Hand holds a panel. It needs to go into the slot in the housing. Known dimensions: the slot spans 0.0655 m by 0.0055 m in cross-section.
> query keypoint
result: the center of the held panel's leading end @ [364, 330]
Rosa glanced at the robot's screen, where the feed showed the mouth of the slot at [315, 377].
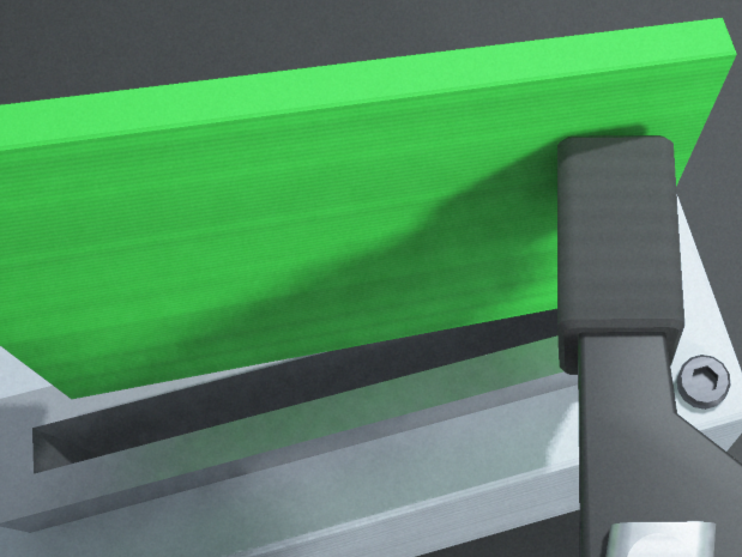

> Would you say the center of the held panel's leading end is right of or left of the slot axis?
right
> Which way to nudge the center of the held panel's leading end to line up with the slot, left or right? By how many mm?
6.3 mm left
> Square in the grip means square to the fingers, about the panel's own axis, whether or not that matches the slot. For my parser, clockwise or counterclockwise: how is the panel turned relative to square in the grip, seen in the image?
counterclockwise
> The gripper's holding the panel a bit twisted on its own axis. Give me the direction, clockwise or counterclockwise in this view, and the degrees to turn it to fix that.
Clockwise, 13.6°
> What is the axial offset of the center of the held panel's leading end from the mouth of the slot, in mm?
4.1
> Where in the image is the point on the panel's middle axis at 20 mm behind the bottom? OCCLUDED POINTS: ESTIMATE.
[347, 258]
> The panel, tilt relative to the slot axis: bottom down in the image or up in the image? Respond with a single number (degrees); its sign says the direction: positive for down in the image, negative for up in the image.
2.1
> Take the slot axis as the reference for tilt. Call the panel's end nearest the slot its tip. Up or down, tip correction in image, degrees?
Up 2.1°
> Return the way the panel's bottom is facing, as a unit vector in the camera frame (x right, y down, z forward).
[-0.12, 0.44, 0.89]
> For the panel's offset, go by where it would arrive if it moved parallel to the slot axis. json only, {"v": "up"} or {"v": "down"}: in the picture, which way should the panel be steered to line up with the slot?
{"v": "down"}
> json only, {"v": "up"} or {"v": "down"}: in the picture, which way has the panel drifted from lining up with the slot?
{"v": "up"}
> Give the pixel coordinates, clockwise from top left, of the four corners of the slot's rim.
[32, 427], [573, 288], [585, 328], [33, 474]
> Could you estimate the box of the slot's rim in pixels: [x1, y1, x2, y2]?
[32, 288, 585, 474]
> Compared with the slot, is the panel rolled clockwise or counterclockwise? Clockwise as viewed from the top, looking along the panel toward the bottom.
clockwise
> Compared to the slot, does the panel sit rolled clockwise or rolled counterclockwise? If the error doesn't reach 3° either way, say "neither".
neither
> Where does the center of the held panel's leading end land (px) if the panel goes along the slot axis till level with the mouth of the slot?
[371, 341]
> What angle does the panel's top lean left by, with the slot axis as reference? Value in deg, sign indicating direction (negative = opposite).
-6.9
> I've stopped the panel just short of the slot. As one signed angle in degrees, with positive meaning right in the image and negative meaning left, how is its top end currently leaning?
6.9°
